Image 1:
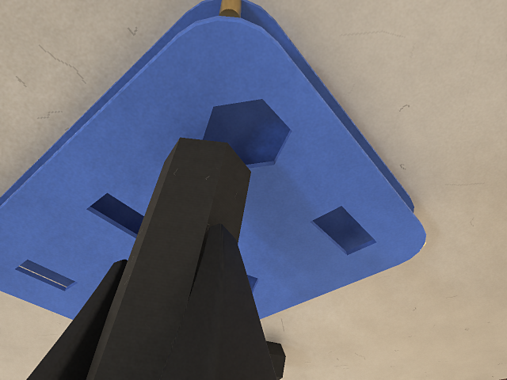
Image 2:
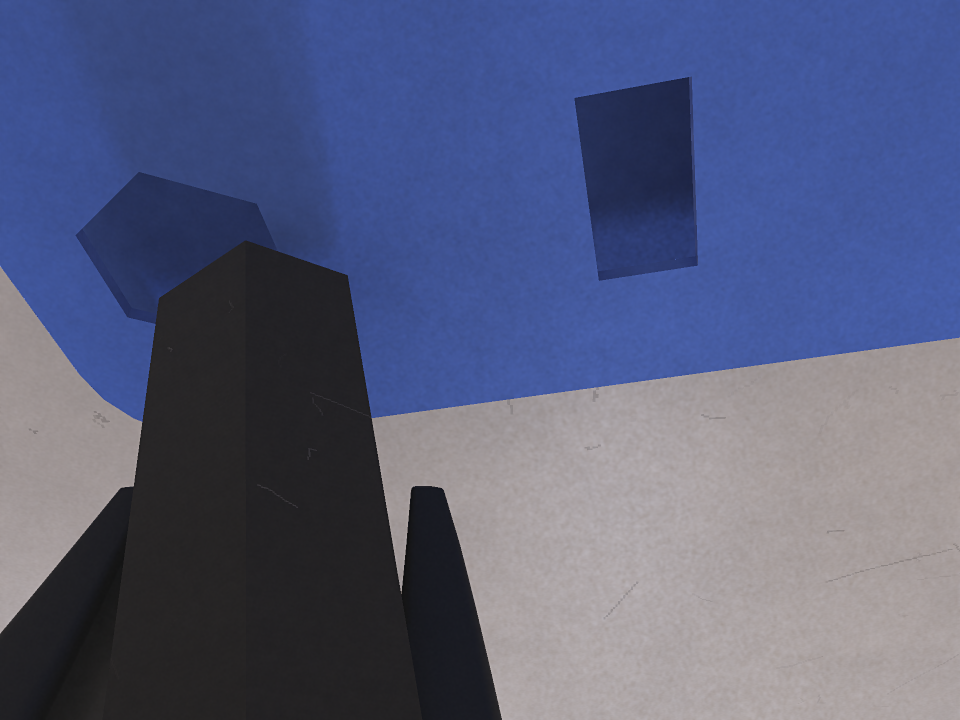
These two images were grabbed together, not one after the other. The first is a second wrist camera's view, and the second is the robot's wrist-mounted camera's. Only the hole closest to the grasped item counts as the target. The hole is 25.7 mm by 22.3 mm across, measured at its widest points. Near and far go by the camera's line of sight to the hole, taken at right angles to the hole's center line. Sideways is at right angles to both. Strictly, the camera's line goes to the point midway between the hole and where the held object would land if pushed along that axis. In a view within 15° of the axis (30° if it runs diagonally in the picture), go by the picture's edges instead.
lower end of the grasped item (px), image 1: (207, 166)
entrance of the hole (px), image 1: (245, 137)
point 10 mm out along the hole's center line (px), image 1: (245, 160)
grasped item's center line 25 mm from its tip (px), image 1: (183, 251)
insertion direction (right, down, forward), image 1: [0.00, -0.69, 0.72]
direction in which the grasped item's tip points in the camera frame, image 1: [0.14, -0.80, 0.58]
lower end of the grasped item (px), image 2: (263, 329)
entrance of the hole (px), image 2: (188, 263)
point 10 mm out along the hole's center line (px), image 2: (166, 318)
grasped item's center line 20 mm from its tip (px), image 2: (267, 450)
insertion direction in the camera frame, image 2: [0.00, -0.69, 0.72]
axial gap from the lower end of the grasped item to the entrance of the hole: 9.1 mm
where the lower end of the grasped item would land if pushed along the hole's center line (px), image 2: (277, 279)
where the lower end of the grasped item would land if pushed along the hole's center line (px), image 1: (210, 145)

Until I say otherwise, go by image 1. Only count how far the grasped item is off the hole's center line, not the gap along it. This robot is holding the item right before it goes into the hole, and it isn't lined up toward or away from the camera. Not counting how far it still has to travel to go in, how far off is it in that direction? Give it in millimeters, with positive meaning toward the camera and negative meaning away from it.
-4.0 mm

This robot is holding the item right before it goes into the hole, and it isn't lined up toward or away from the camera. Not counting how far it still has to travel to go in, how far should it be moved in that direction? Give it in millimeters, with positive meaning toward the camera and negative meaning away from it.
+4.0 mm

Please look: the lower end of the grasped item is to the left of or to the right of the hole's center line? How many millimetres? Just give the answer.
left, 9.7 mm

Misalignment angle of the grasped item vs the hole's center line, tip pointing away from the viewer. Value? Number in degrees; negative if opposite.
-11

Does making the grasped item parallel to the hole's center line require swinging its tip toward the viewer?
no

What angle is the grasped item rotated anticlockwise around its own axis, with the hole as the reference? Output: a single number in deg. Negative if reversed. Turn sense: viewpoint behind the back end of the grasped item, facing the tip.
-11

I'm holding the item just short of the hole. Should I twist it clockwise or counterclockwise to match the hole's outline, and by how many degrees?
Counterclockwise, 11 degrees.

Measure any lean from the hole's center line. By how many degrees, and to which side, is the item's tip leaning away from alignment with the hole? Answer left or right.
7 degrees, right

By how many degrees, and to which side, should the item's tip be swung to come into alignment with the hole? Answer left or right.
7 degrees, left

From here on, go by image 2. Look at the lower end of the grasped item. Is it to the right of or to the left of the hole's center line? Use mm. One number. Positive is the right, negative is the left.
10.3

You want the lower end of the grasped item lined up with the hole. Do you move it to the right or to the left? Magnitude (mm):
left, 10.3 mm
